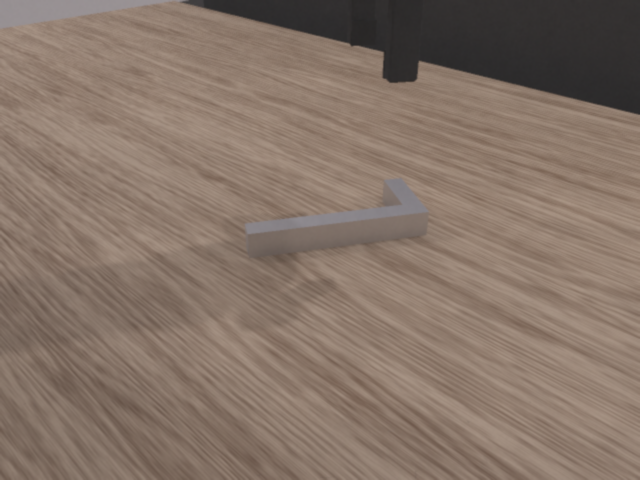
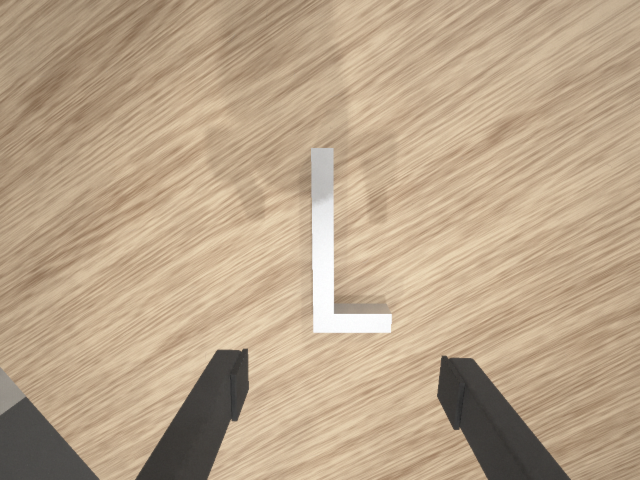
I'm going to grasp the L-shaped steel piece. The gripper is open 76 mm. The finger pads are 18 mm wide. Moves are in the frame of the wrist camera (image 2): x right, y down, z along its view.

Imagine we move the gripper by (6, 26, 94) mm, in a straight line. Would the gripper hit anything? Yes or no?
No

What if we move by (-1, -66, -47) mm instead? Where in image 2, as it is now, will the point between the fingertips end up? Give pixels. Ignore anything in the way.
(353, 188)

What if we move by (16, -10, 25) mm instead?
(374, 330)

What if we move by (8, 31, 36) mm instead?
(354, 403)

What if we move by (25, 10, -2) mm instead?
(406, 400)

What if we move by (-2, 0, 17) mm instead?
(336, 356)

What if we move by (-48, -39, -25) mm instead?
(200, 284)

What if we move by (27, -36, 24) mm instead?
(395, 275)
